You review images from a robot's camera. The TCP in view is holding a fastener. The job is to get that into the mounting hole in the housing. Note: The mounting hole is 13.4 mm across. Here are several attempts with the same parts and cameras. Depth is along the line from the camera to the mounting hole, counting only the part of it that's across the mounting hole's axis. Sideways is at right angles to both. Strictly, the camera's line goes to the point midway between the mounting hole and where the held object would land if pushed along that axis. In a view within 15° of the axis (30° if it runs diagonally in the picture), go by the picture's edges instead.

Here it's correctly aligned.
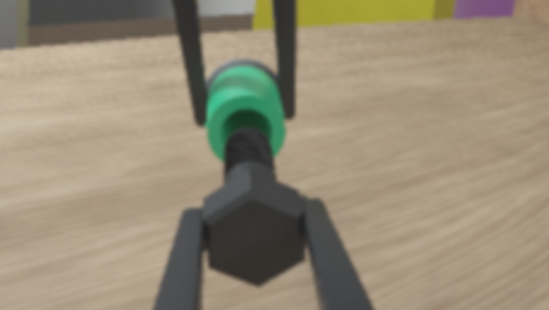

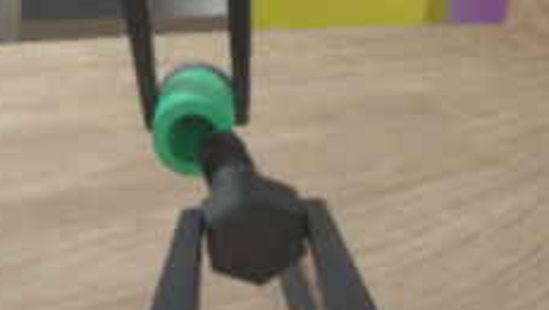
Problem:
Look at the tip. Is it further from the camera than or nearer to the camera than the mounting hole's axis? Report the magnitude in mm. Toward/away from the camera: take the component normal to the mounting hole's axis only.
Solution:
Further, 1.3 mm
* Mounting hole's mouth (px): (193, 139)
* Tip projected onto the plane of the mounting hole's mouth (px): (220, 145)
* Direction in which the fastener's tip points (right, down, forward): [-0.13, -0.33, 0.94]

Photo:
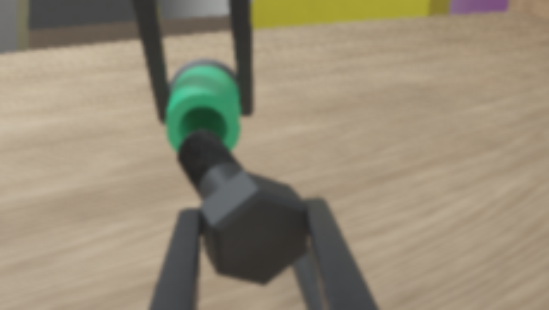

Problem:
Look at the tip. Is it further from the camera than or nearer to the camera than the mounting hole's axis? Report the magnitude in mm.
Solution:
Nearer, 2.8 mm
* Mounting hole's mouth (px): (202, 129)
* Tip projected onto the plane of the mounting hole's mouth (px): (202, 119)
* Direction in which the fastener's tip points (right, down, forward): [-0.26, -0.33, 0.91]

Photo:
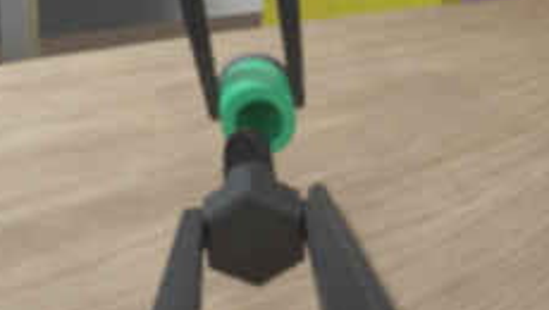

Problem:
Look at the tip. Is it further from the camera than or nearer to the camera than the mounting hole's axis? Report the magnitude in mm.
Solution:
Nearer, 0.7 mm
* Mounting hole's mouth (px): (258, 122)
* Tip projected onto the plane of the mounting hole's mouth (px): (244, 122)
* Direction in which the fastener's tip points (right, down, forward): [0.03, -0.34, 0.94]

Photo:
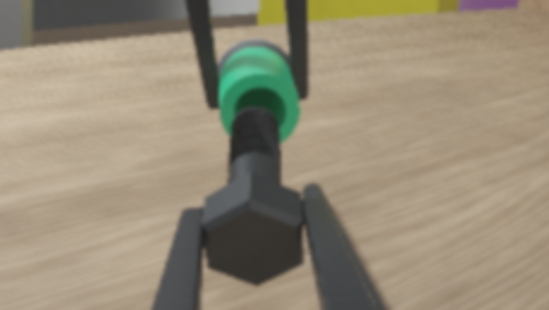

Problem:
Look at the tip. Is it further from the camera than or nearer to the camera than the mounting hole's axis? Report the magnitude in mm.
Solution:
Further, 0.3 mm
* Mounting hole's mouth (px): (260, 112)
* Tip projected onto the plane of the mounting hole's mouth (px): (253, 114)
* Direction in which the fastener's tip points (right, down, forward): [0.08, -0.49, 0.87]

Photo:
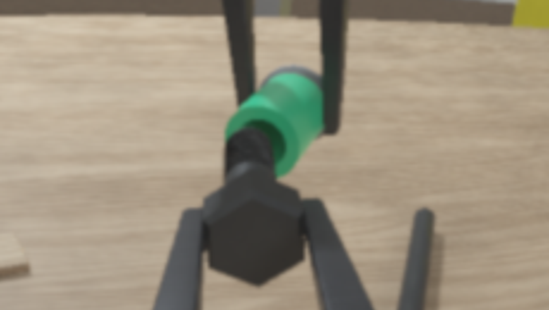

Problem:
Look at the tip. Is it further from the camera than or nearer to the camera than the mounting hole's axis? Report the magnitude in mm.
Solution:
Nearer, 0.7 mm
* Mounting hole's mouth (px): (261, 143)
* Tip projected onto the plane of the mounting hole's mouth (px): (258, 137)
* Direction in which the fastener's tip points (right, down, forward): [0.04, -0.34, 0.94]

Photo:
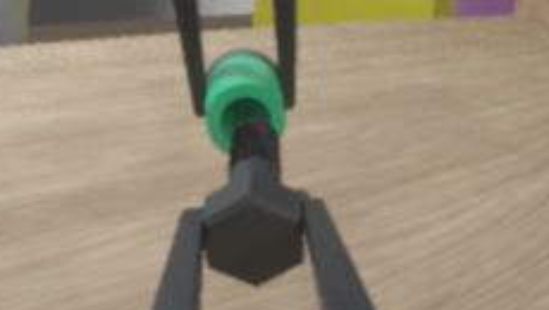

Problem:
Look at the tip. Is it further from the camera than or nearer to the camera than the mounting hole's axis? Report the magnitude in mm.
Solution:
Further, 1.2 mm
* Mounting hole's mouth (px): (246, 121)
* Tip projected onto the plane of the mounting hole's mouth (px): (253, 125)
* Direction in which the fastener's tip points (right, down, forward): [0.08, -0.41, 0.91]
